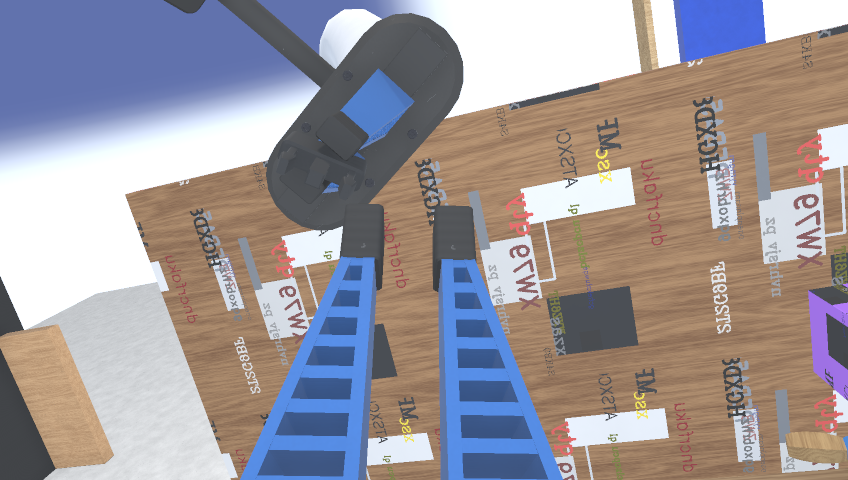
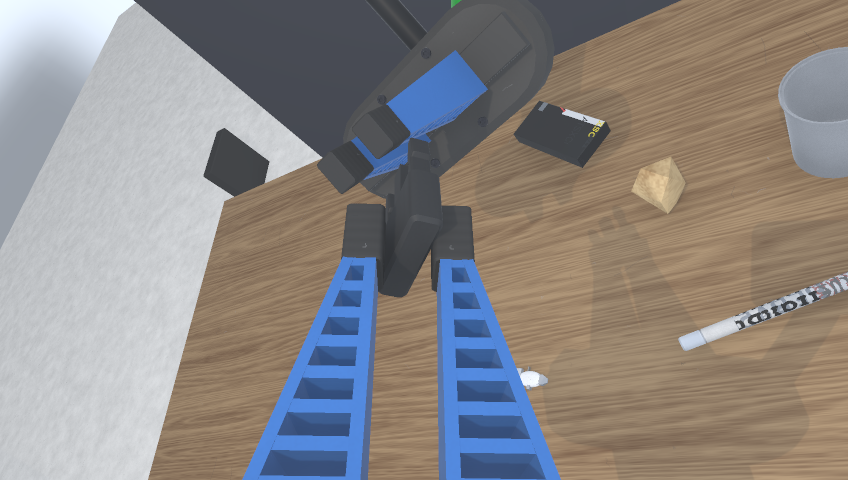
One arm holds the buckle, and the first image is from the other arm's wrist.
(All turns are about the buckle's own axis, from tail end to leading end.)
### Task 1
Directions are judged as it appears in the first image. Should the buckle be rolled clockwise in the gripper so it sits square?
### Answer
yes
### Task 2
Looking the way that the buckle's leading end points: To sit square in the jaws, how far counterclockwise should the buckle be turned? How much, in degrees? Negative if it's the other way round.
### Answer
17.4
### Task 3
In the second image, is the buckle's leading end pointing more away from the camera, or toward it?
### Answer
away
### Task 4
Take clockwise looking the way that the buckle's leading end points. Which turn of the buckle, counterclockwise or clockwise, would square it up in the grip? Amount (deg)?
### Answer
17.4 degrees counterclockwise
